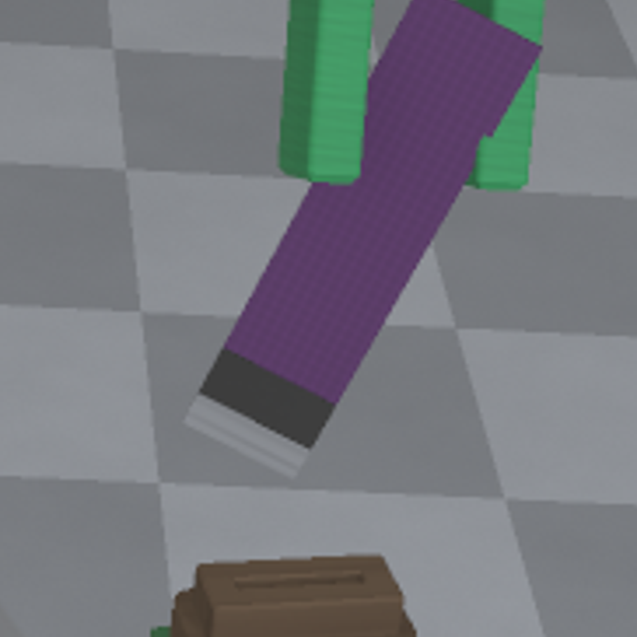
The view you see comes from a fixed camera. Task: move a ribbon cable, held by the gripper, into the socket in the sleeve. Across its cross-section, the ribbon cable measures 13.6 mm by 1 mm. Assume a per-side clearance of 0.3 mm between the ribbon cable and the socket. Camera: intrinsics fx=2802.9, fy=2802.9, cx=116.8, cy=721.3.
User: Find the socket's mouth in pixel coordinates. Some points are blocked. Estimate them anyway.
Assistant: [300, 579]
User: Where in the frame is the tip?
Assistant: [238, 449]
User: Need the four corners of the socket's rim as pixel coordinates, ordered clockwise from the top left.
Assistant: [235, 578], [360, 572], [364, 580], [239, 587]
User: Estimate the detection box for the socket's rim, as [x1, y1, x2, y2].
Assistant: [235, 572, 364, 587]
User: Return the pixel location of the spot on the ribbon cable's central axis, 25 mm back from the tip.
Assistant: [345, 258]
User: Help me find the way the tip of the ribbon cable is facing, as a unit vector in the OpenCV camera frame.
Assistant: [-0.42, 0.74, 0.53]
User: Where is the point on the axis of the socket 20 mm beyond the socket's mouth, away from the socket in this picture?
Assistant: [323, 422]
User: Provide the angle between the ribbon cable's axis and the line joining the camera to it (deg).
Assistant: 64
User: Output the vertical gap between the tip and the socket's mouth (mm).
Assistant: 13.0
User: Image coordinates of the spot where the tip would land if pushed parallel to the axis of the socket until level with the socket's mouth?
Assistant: [226, 549]
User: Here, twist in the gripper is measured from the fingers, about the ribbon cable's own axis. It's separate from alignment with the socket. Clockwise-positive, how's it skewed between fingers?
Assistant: +23°
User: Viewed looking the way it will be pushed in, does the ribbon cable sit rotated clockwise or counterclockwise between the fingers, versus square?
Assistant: clockwise
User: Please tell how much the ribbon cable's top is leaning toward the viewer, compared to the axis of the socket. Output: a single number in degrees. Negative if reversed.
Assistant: -4
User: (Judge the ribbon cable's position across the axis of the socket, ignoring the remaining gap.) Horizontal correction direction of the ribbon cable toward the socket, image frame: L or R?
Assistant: R
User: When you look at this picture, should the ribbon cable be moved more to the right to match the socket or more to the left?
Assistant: right
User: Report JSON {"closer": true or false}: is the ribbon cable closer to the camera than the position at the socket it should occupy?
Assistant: {"closer": false}
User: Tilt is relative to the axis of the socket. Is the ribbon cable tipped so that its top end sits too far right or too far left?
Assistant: right
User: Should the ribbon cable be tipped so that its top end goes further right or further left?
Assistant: left
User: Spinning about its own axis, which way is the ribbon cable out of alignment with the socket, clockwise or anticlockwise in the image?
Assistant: It's out clockwise.
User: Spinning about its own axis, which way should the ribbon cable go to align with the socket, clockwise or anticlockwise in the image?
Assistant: It should go anticlockwise.
